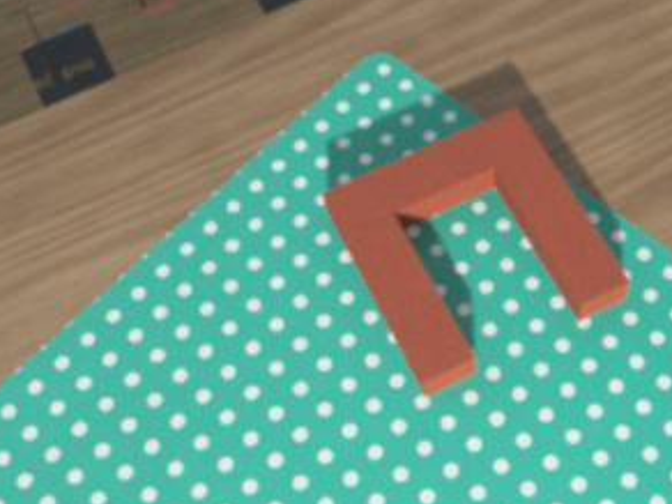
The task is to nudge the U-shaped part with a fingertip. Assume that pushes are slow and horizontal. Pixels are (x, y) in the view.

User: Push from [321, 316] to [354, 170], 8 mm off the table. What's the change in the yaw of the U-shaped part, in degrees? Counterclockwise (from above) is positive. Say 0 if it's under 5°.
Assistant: -16
